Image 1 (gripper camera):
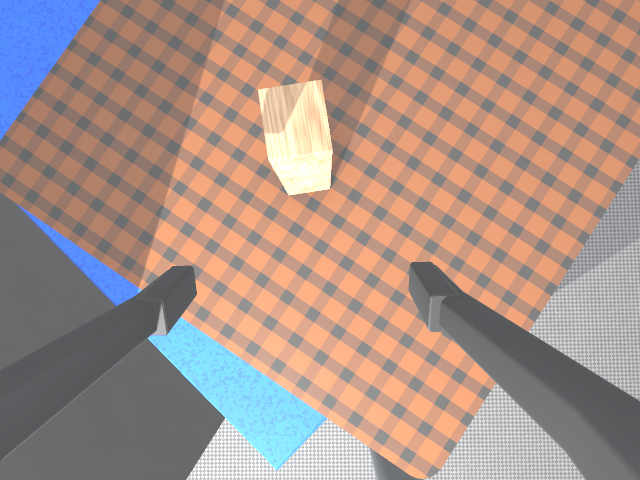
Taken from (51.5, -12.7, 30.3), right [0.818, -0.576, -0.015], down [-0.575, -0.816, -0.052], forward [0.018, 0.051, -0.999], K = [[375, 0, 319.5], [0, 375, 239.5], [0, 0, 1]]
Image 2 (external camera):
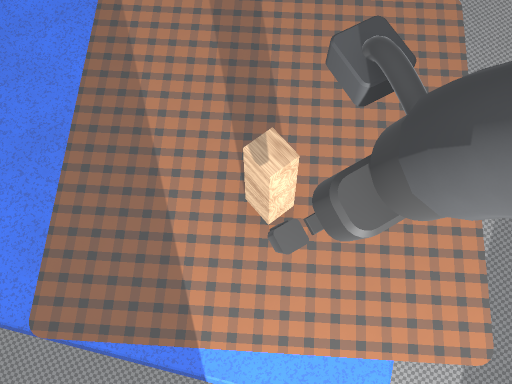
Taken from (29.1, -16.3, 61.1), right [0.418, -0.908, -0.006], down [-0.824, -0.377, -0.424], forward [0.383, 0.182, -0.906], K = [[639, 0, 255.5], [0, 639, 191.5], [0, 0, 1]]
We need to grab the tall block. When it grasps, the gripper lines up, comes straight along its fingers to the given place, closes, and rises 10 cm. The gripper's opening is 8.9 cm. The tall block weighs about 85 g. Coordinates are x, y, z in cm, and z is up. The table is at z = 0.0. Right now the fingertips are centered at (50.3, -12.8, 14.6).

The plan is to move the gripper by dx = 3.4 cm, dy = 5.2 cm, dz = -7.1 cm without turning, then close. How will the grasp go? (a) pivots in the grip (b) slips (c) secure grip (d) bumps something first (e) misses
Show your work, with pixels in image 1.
Open fingertips: (234, 173) and (378, 170)
Their height above the table: 7.5 cm
Way in: clear.
The fingers overlap it by 1.9 cm from their tips.
Width at the pads: 3.3 cm
Once gripped, the pads press on it about 5° from head-on.
Weight: about 85 g
Center of mass: (301, 149)
The pads can hold that.
Answer: c

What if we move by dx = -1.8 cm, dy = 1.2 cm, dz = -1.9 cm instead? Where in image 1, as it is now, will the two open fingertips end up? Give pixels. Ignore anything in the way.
(164, 280) and (353, 277)

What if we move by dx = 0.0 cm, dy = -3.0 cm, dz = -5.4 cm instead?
(259, 319) and (419, 316)

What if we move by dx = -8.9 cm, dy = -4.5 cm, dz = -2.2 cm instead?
(107, 467) and (297, 465)

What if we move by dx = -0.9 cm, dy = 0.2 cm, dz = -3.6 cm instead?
(203, 283) and (376, 280)

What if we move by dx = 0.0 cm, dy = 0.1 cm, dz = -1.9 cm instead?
(208, 276) and (398, 273)

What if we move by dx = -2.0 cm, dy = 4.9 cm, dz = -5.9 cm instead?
(154, 225) and (307, 222)

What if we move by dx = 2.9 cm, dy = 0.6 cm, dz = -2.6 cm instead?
(256, 232) and (438, 229)
